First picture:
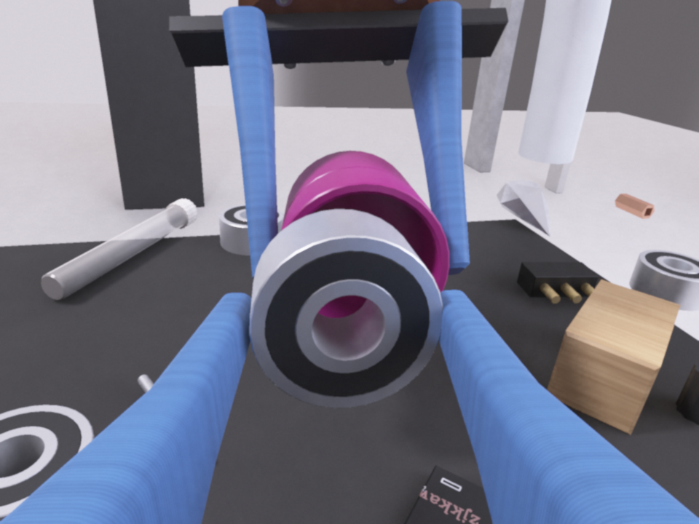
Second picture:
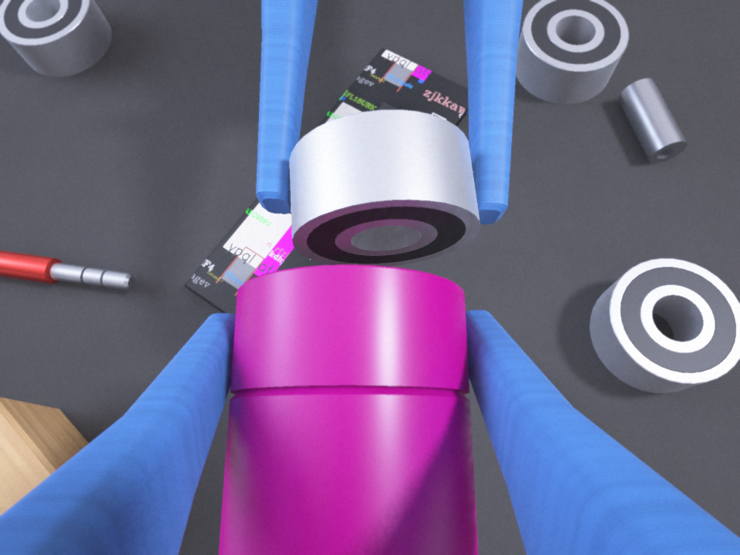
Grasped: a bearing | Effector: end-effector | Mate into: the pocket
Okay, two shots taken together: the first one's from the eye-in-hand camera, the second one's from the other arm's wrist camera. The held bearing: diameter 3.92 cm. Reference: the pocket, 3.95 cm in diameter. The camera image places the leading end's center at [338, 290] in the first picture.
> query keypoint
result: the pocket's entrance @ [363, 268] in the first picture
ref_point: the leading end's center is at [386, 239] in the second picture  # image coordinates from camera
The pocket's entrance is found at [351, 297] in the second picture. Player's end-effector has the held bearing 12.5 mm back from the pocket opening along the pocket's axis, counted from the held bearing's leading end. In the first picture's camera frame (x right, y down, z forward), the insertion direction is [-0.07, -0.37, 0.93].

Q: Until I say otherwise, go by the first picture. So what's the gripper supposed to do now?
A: Tilt the bearing's back end 4.1° left, pivoting on its leading end. Move the bearing 7 mm right and 1 mm away from the camera. Then push it straight in.

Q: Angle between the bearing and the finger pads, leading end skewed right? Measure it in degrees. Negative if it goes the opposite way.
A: -7.2
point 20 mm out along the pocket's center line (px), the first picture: [372, 303]
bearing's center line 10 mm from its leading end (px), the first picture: [343, 309]
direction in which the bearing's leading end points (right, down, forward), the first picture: [-0.14, -0.37, 0.92]
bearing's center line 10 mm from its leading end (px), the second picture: [382, 195]
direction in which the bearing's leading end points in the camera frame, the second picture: [0.07, 0.96, -0.28]
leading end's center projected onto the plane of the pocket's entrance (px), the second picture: [386, 297]
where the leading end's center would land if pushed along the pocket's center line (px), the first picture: [335, 269]
